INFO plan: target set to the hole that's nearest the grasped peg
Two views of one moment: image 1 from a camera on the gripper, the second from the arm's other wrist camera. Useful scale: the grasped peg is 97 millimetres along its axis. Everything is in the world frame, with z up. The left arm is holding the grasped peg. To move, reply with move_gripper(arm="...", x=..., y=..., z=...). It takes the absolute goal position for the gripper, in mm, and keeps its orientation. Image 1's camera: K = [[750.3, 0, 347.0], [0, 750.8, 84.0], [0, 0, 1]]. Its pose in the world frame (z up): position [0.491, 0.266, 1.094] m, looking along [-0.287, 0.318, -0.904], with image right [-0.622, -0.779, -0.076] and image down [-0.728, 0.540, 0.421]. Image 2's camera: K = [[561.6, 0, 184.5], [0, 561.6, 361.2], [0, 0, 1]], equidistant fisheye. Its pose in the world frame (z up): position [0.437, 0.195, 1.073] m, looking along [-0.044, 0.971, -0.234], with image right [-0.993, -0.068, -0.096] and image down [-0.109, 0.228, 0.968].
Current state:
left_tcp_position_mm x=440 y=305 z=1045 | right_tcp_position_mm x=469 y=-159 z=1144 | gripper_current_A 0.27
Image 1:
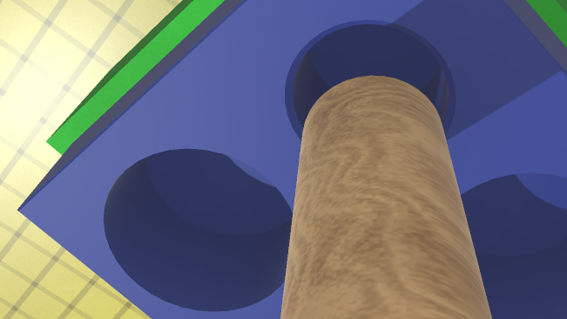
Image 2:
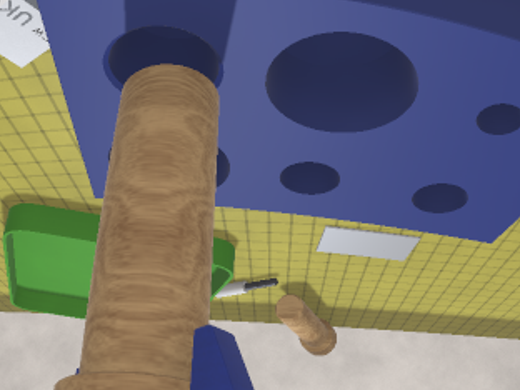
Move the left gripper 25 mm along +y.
move_gripper(arm="left", x=440, y=330, z=1045)

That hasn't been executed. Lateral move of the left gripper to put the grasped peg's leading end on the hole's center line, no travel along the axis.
move_gripper(arm="left", x=443, y=304, z=1045)
